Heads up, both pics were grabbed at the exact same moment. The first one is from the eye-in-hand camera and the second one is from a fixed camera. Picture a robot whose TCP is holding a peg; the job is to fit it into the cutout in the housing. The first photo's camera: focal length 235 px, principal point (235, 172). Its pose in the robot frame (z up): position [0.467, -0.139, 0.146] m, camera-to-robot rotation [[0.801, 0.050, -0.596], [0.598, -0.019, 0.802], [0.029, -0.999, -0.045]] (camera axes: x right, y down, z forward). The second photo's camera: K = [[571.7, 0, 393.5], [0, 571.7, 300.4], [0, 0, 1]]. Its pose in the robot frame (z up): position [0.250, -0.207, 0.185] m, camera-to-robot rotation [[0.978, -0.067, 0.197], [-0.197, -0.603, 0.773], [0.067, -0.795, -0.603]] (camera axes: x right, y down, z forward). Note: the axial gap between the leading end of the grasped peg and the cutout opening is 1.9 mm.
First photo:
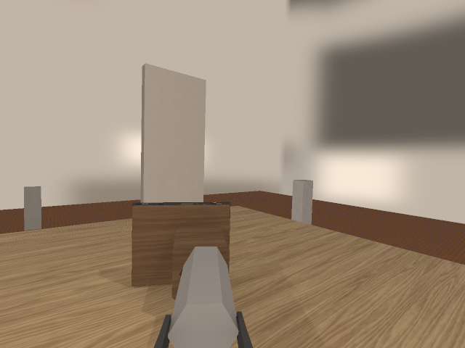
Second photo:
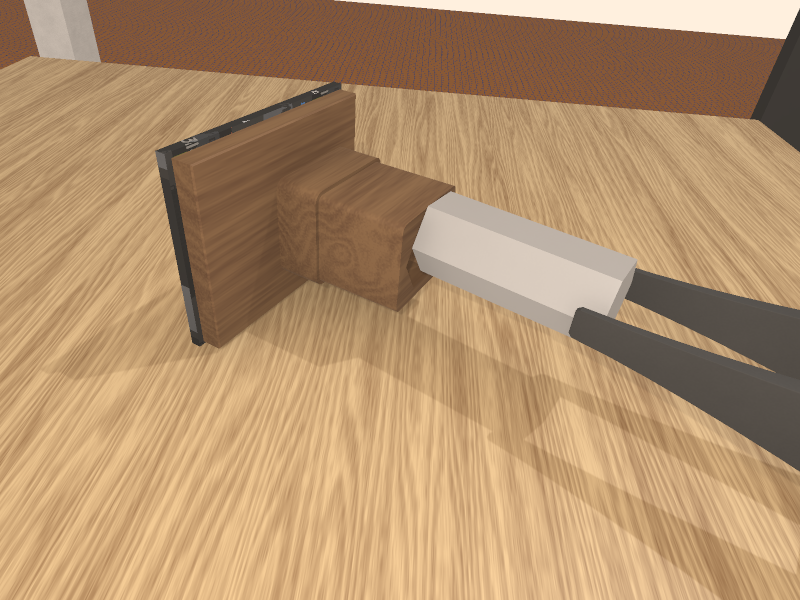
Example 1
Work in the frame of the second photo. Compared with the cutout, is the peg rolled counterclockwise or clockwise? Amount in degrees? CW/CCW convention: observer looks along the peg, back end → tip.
0°

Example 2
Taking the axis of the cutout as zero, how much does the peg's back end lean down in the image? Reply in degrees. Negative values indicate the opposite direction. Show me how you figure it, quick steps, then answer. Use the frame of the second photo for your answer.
Tip at (435, 231)
50 mm back along its center line: (534, 271)
If it were straight, that would be at (538, 267)
The difference has a component of 5.8 px down in the image
At about 2.36 px/mm, that's 5.8 / 2.36 = 2.5 mm
Its back end leans asin(2.5 / 50) = 3° that way, so its tip points up in the image
Final answer: 3

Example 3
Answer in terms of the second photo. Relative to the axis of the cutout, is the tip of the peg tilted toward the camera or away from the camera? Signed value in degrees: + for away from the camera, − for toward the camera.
4

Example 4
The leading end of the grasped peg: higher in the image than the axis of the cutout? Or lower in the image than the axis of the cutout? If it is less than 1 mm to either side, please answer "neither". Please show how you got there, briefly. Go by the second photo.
Tip at (435, 231), cutout at (426, 248)
Gap along the axis ≈ 1.9 mm
Pushed straight in, it lands at (431, 230)
Its miss has a component of 18.6 px up in the image
Scale that way ≈ 2.16 px/mm
Offset = 18.6 / 2.16 = 8.6 mm
Final answer: Higher

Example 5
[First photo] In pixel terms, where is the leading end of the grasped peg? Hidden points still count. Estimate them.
(205, 264)

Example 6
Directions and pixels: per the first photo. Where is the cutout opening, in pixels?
(201, 272)

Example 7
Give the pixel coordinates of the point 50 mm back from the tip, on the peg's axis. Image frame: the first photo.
(204, 296)

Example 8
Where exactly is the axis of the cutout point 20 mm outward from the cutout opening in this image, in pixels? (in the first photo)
(202, 284)

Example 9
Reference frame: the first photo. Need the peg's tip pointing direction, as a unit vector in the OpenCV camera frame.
[-0.12, -0.05, 0.99]

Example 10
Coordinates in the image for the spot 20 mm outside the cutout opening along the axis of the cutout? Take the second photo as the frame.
(465, 262)

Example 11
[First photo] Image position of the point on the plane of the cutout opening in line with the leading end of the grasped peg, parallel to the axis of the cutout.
(205, 263)
